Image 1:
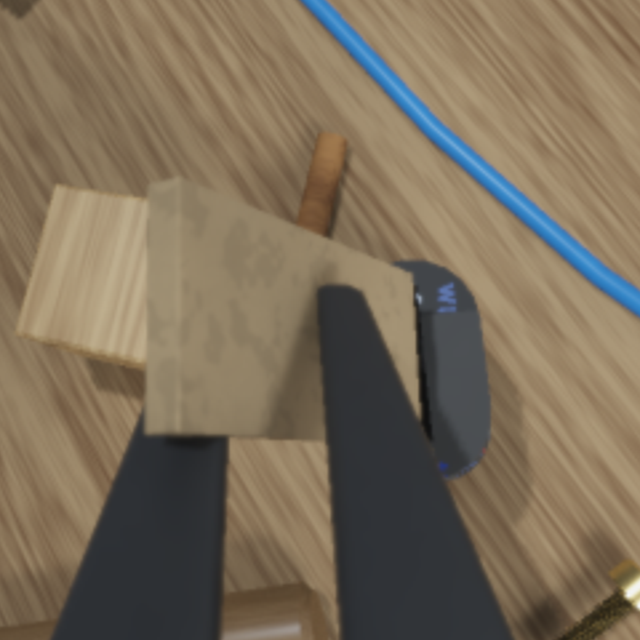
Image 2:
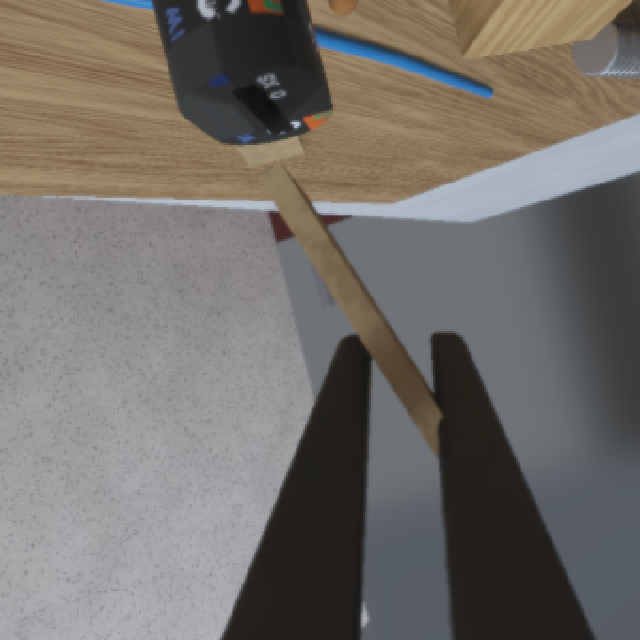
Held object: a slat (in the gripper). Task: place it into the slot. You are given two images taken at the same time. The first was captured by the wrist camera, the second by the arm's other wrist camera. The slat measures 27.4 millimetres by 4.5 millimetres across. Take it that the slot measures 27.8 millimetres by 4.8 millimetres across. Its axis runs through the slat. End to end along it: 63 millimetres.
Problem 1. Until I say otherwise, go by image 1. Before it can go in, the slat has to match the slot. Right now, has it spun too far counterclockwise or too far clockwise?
clockwise
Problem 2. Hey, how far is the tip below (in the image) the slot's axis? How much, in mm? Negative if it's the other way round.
+1
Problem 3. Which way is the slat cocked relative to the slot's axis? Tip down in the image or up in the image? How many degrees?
1° up
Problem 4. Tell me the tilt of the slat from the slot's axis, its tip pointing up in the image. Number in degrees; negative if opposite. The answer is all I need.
+1
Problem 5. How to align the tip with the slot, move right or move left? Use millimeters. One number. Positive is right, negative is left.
0
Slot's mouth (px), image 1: (411, 362)
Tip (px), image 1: (404, 358)
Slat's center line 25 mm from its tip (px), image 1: (331, 341)
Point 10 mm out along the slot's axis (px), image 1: (406, 355)
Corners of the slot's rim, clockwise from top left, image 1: (389, 288), (416, 285), (433, 441), (405, 443)
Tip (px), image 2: (284, 185)
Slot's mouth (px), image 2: (266, 112)
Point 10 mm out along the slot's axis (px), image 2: (279, 164)
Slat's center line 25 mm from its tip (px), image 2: (357, 300)
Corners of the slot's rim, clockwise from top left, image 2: (230, 91), (258, 83), (295, 128), (273, 135)
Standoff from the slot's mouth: 14 mm
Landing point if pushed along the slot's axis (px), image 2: (265, 110)
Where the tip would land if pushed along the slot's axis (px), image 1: (411, 368)
